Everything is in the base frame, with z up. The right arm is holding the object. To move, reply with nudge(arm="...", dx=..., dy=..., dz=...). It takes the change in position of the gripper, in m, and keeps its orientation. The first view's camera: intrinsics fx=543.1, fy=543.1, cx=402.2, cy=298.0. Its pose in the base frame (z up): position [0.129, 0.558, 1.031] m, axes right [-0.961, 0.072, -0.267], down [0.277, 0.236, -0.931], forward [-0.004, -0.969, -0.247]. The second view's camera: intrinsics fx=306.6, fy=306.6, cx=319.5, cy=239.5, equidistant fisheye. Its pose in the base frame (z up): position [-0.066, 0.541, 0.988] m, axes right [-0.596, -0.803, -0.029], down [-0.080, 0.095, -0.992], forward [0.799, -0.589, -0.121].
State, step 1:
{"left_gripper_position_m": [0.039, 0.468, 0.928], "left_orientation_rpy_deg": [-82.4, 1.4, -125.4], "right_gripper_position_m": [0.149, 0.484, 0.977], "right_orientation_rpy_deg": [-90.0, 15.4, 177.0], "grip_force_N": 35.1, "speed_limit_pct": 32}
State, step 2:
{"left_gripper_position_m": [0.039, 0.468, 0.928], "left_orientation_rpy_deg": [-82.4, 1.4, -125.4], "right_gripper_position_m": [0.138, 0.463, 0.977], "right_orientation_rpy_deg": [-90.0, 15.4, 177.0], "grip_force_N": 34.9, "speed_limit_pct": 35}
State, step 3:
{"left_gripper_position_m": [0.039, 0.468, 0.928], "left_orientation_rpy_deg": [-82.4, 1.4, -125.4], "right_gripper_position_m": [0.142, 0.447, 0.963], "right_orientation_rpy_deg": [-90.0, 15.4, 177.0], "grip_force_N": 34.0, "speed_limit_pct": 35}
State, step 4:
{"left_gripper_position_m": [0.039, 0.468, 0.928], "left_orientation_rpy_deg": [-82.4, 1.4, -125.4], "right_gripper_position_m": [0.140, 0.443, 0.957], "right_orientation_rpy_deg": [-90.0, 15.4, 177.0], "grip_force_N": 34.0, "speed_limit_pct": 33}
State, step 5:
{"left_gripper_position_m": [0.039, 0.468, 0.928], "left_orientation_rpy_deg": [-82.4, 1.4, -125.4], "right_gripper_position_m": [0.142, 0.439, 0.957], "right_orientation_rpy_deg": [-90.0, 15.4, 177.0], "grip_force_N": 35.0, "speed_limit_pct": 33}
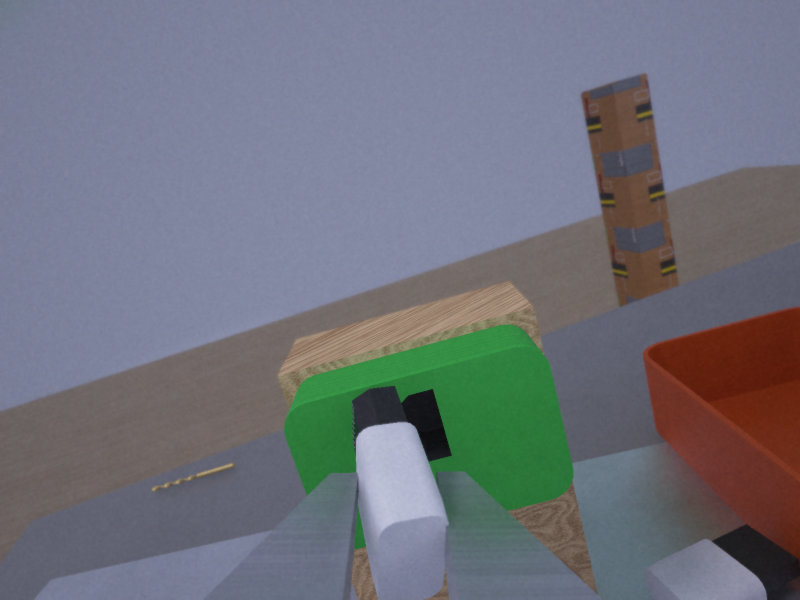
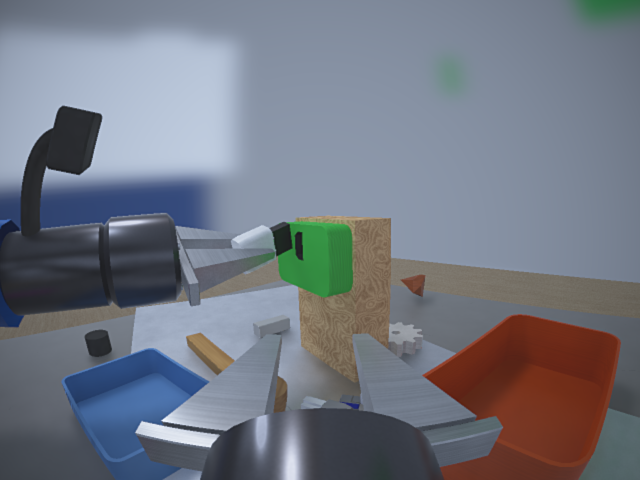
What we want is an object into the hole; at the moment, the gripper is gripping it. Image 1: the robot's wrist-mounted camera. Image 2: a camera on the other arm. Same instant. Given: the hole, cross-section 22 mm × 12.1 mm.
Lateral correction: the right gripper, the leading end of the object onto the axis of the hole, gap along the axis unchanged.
nudge(arm="right", dx=-0.012, dy=0.001, dz=-0.009)
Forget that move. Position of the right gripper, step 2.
[0.138, 0.463, 0.977]
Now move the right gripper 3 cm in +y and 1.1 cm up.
nudge(arm="right", dx=0.000, dy=0.030, dz=0.011)
